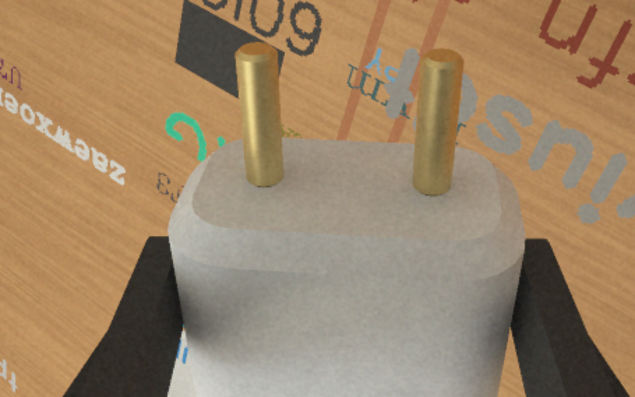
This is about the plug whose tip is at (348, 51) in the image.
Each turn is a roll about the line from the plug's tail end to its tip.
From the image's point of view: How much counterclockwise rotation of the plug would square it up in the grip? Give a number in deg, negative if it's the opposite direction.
5
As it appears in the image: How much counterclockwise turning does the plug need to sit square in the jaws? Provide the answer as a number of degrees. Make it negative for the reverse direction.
5
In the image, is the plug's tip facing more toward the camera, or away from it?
Toward
